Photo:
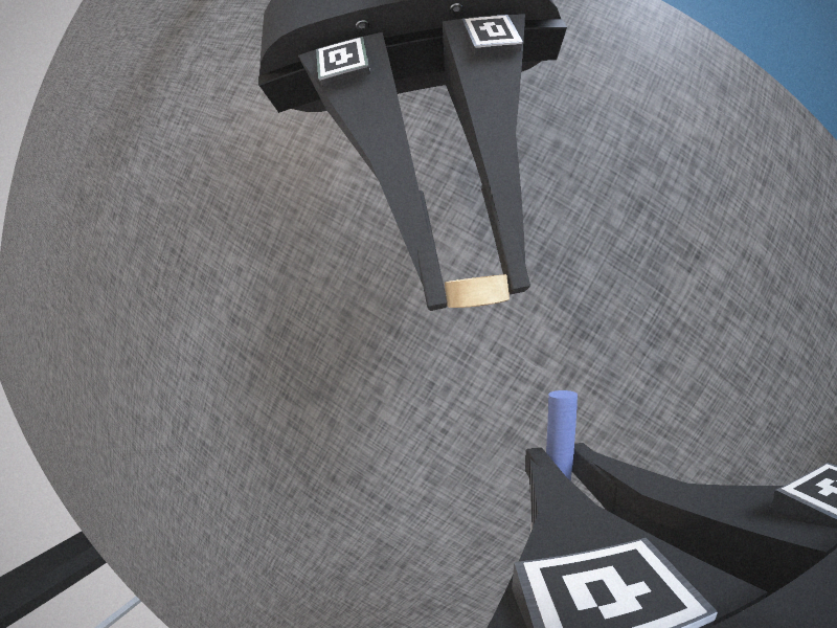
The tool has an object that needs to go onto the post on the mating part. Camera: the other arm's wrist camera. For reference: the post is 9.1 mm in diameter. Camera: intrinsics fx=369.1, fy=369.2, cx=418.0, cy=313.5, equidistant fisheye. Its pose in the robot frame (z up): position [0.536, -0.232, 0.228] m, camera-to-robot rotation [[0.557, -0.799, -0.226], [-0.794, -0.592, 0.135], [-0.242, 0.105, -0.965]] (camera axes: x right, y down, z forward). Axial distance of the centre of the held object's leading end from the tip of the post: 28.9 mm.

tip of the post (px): (563, 394)
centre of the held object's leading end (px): (478, 303)
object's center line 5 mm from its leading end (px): (476, 286)
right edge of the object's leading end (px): (509, 299)
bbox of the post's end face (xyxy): [548, 390, 577, 398]
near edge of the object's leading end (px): (474, 306)
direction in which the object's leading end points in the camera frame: [0.14, 0.99, 0.09]
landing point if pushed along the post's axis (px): (480, 397)
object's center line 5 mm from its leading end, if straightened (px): (477, 286)

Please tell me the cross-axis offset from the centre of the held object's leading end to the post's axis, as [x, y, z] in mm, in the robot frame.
[15.9, -20.1, -1.5]

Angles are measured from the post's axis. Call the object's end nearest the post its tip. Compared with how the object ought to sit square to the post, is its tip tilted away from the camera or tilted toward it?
Away from the camera

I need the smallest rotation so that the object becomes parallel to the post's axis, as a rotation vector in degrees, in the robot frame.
[-2, 3, -4]

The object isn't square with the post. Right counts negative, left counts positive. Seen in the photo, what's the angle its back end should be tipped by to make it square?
-4°

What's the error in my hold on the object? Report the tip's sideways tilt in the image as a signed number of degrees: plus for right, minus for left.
4°
